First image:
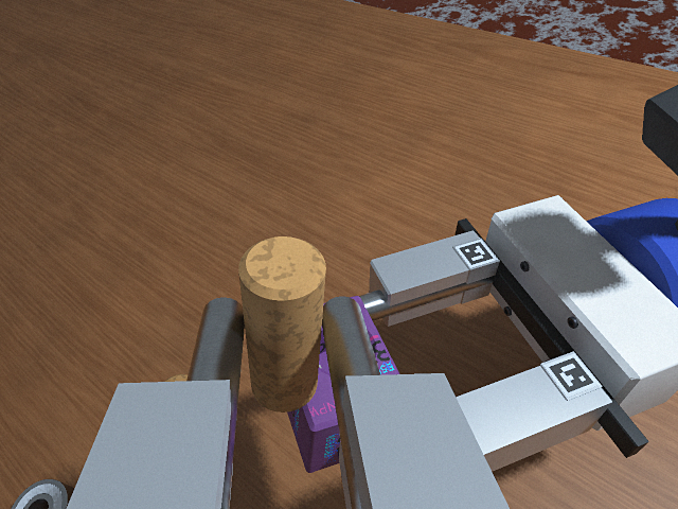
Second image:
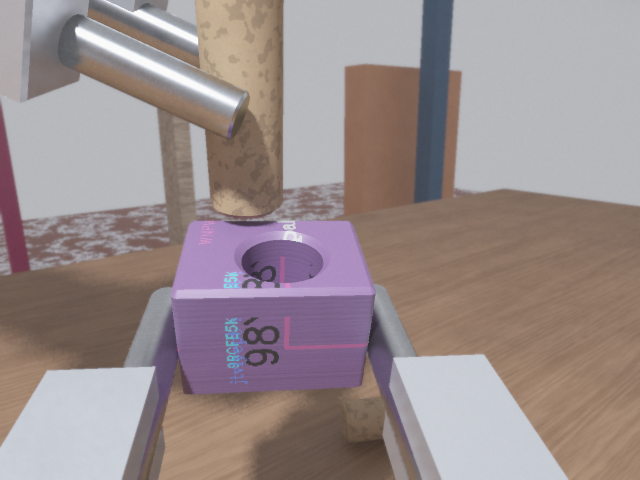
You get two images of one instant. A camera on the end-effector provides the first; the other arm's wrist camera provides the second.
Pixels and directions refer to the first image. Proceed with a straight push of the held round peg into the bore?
Not yet. Move the held round peg 19.9 mm to the right and 20.1 mm away from the viewer. Then slide it straight in.

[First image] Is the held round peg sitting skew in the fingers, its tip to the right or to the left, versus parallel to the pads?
Right
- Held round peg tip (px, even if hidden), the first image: [284, 384]
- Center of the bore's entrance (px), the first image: [341, 347]
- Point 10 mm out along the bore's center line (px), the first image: [344, 331]
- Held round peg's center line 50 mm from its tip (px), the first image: [283, 294]
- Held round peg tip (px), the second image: [247, 205]
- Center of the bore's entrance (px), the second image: [282, 254]
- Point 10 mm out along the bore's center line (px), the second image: [283, 224]
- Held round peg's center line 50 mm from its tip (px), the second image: [241, 42]
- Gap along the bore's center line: 2.6 mm
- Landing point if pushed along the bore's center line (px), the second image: [247, 212]
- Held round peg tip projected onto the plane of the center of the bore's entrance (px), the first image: [284, 388]
